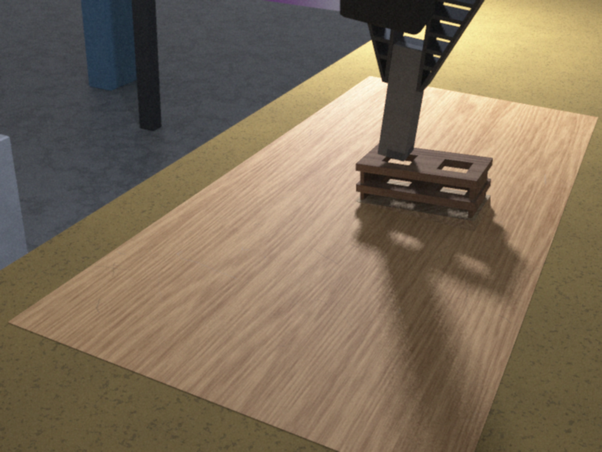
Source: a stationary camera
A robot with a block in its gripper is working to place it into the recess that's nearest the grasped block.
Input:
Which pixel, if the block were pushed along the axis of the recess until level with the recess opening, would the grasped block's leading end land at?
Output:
(395, 158)

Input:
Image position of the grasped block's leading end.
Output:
(395, 152)

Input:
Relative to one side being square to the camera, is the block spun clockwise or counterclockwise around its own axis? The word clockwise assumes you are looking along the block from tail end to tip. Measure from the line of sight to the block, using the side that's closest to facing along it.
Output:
Clockwise

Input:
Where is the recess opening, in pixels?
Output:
(399, 158)

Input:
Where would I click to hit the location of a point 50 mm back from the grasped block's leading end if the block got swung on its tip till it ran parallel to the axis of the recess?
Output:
(397, 84)

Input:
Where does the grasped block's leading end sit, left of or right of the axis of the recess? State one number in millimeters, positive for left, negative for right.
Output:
3

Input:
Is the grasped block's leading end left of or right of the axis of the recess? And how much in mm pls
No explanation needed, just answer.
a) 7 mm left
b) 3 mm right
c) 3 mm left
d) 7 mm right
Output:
c

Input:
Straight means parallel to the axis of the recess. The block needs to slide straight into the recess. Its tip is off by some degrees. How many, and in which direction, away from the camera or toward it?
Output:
8 degrees, away from the camera.

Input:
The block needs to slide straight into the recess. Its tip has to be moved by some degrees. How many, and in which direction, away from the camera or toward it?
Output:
8 degrees, toward the camera.

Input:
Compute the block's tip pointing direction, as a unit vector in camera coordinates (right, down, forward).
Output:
[-0.07, 0.82, 0.57]

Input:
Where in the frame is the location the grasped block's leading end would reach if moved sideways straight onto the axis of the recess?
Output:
(400, 152)

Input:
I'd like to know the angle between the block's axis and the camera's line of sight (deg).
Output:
62°
